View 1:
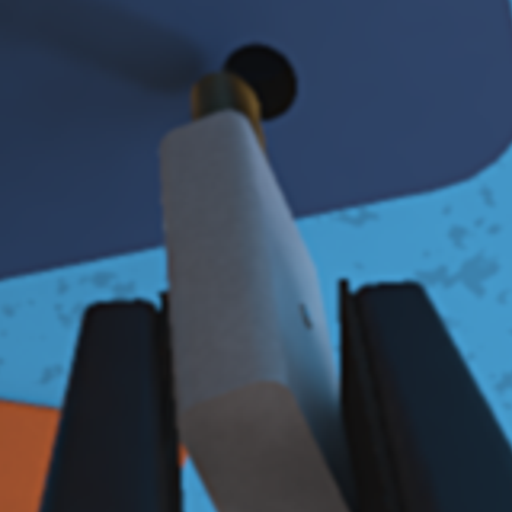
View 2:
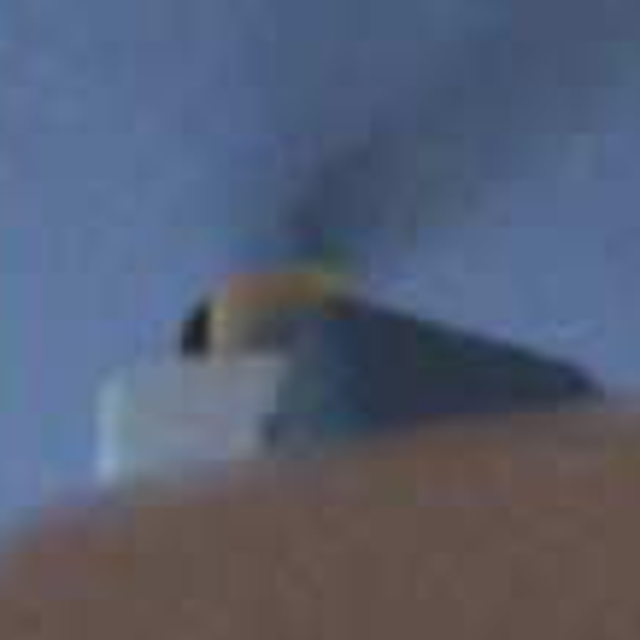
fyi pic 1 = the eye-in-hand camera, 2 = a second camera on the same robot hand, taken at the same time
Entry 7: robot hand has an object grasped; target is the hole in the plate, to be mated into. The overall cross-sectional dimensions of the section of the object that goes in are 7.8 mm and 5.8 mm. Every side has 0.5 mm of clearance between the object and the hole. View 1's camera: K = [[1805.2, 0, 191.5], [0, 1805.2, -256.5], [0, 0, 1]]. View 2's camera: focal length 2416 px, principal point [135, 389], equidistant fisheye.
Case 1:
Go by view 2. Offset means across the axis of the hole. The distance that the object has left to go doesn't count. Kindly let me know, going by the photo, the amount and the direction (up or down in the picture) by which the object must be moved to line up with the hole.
Down, 3 mm
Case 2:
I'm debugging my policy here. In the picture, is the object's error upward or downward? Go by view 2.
Upward
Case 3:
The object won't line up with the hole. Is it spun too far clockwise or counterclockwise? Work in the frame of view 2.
It's spun 8° too far counterclockwise.
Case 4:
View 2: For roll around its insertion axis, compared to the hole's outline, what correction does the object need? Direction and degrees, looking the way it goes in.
Clockwise 8°
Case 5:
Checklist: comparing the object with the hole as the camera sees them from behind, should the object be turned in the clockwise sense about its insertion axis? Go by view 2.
Yes
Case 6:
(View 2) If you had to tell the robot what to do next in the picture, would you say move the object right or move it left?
I'd say move it left.
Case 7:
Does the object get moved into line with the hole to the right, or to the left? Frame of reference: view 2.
left
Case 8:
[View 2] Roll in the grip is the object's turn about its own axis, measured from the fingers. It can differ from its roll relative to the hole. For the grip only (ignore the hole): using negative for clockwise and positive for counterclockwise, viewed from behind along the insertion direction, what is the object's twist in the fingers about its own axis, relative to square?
20°
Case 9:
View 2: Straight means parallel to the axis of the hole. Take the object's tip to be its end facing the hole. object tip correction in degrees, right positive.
9
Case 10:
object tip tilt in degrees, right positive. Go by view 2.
-9
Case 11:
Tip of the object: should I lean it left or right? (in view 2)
Right.
